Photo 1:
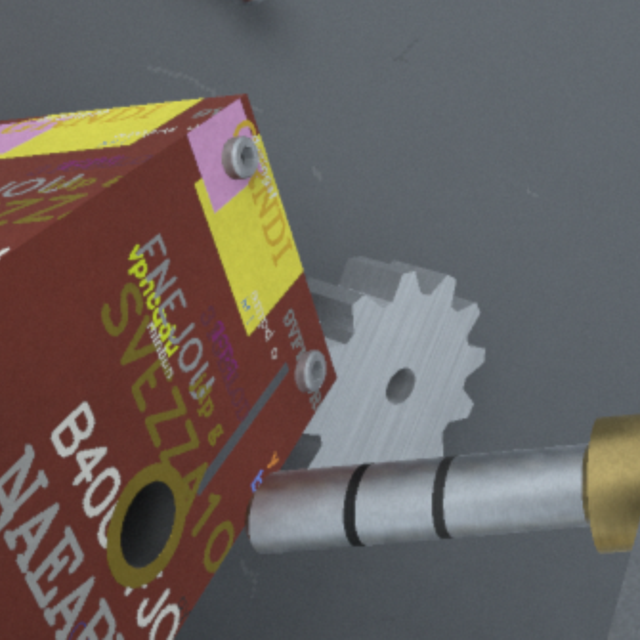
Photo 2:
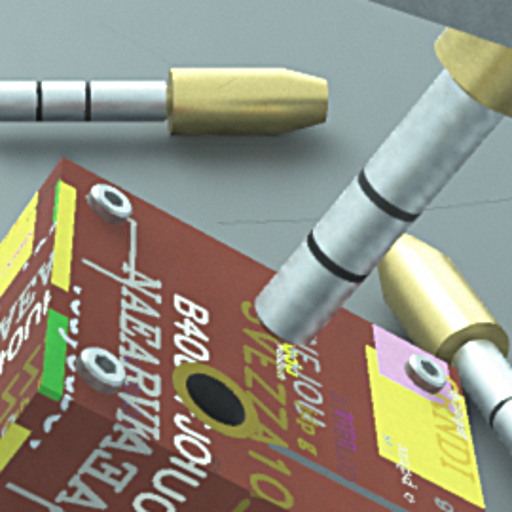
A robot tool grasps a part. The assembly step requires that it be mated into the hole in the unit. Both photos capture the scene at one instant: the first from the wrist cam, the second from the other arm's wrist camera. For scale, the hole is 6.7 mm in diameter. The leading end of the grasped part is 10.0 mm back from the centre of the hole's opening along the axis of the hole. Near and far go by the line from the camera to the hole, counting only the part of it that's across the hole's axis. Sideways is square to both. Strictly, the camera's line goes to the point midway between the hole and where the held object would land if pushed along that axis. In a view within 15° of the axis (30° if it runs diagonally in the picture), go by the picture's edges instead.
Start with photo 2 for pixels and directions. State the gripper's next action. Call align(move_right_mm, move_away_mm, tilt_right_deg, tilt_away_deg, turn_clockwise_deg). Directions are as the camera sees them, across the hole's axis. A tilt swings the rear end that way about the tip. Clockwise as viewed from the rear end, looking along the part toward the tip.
align(-0.1, 0.0, 0, 0, 0)
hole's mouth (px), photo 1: [148, 523]
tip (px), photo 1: [260, 512]
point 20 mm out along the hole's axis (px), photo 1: [371, 503]
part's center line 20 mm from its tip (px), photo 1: [485, 493]
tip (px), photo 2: [277, 327]
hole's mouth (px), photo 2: [215, 399]
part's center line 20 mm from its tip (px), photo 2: [412, 167]
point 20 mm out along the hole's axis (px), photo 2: [342, 249]
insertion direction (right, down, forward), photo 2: [-0.48, 0.68, 0.55]
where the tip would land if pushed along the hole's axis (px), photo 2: [216, 400]
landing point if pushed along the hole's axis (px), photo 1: [149, 522]
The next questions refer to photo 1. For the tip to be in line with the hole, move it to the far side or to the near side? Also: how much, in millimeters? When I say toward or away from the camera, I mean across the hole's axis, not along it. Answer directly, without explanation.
near side, 0.1 mm
